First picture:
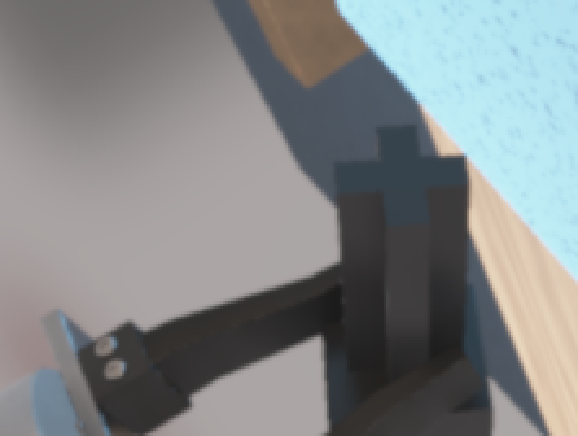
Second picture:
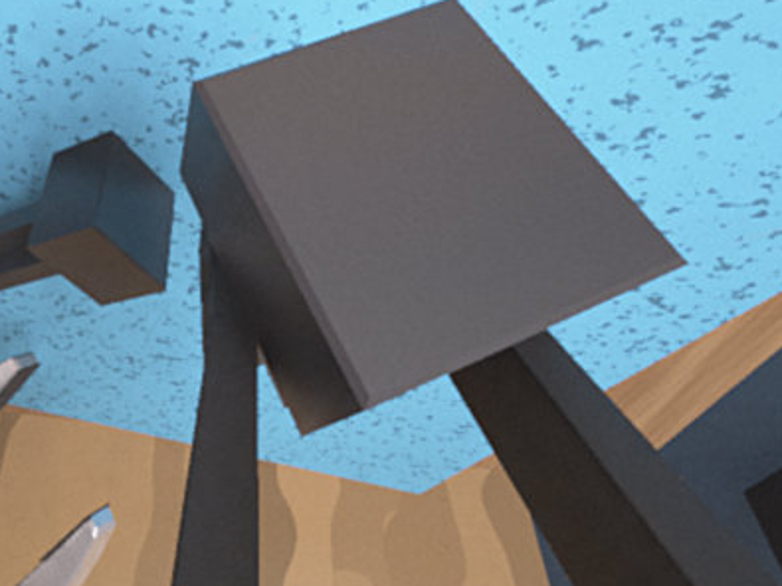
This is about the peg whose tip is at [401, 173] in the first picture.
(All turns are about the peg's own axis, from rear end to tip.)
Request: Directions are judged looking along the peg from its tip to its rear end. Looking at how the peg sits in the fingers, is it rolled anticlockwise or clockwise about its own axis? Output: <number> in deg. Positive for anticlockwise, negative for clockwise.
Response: -19.5
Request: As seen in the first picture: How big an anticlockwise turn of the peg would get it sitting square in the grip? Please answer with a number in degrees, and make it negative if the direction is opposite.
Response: 19.5
